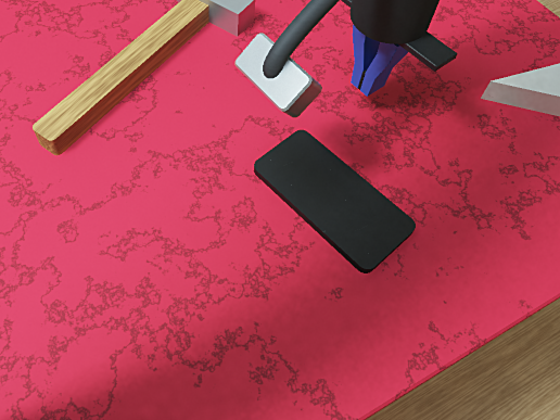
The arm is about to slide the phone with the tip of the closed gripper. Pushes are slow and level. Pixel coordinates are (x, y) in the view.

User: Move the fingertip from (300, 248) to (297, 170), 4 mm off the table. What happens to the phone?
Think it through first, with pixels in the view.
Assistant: In the view, it goes mostly up.
The center of mass is at (331, 196).
The push's line passes left of the center of mass.
Pushing up, left of the center of mass, turns it clockwise.
Answer: It slides, and turns clockwise by about 25° (seen from above).
